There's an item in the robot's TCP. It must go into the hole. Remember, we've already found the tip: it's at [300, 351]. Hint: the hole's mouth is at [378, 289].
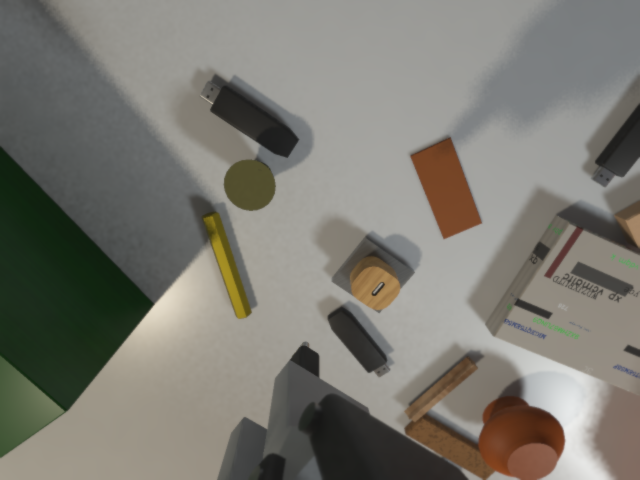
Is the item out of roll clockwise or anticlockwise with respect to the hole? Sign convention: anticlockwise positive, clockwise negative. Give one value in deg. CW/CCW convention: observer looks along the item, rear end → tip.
0
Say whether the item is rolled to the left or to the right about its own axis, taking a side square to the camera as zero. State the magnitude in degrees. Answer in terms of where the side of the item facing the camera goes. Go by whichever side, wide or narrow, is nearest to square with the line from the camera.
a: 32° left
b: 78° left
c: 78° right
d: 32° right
d
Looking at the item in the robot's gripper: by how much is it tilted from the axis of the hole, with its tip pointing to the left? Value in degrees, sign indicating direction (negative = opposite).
2
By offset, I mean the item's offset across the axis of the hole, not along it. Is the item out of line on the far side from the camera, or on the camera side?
On the camera side, 13 mm.
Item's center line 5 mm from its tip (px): [299, 360]
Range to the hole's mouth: 20.1 cm
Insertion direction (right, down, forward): [0.02, -0.33, 0.94]
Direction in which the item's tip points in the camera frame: [-0.01, -0.30, 0.95]
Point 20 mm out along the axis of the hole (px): [383, 309]
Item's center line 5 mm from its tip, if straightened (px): [299, 360]
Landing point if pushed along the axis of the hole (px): [309, 269]
